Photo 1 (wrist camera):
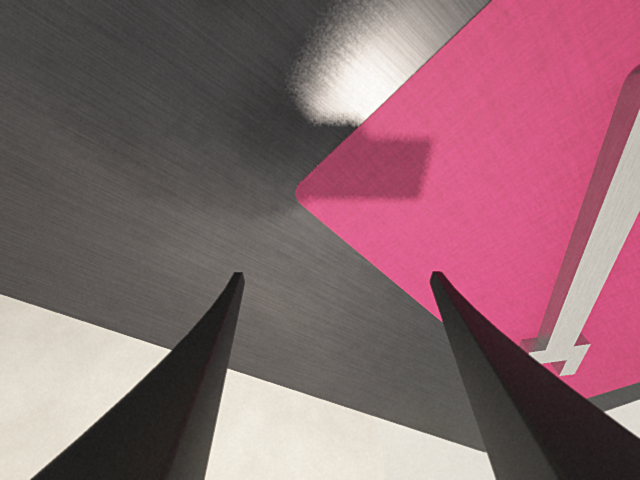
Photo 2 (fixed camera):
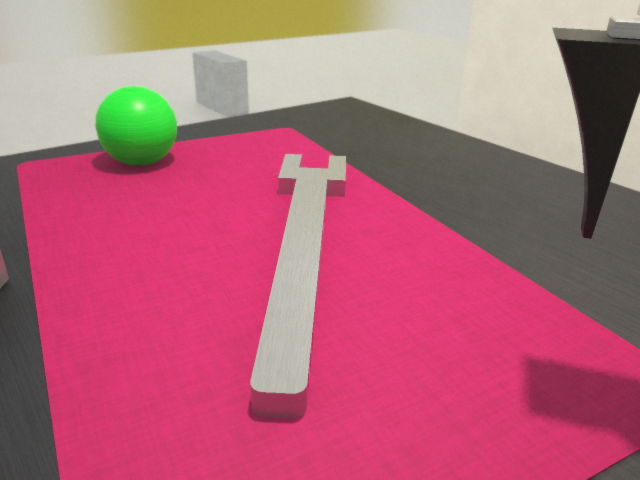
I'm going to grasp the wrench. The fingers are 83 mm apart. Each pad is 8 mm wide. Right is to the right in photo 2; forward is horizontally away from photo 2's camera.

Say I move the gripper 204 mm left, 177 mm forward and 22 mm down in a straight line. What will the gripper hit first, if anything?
Nothing
